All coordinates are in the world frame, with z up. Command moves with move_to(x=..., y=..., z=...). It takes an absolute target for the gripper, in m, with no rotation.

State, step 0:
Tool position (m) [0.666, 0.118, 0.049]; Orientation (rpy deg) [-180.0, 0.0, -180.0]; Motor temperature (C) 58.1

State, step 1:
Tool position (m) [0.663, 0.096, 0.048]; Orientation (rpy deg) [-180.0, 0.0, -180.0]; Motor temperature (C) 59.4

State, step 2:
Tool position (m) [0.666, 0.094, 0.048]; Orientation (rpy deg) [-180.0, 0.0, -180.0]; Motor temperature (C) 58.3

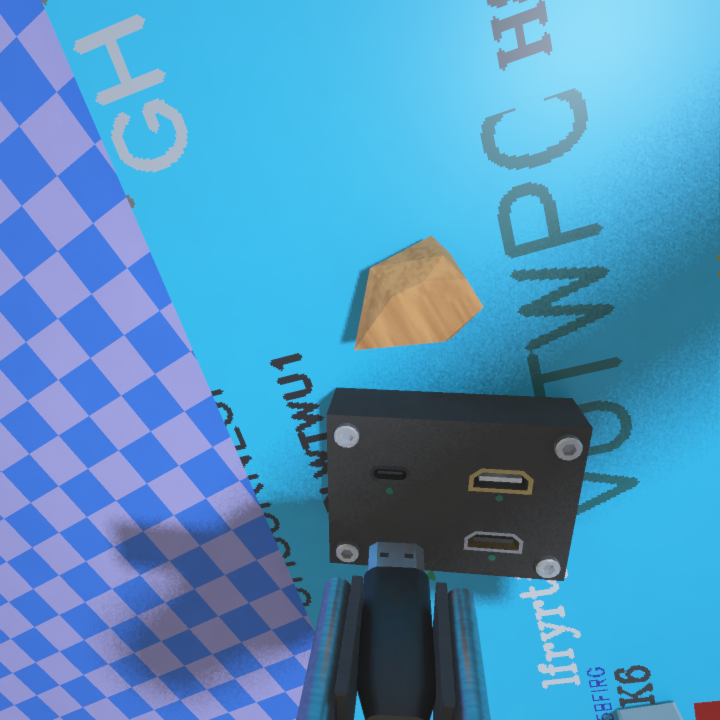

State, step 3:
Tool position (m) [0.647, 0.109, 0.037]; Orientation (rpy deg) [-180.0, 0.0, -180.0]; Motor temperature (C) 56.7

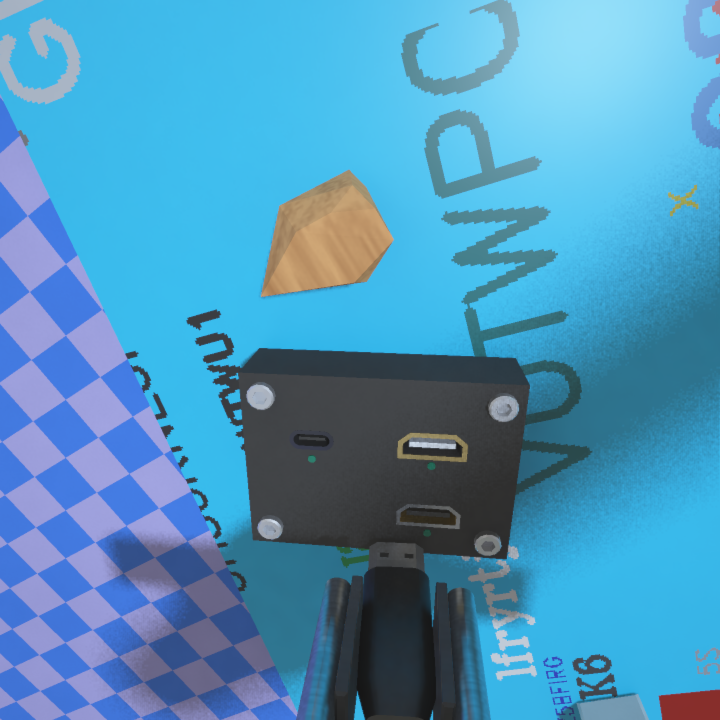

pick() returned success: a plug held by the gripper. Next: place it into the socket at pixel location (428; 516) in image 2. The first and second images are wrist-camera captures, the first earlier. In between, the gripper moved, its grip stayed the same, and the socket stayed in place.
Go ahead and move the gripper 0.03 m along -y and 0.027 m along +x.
move_to(x=0.674, y=0.079, z=0.037)

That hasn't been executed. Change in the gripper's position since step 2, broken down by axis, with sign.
[-0.019, 0.015, -0.011]
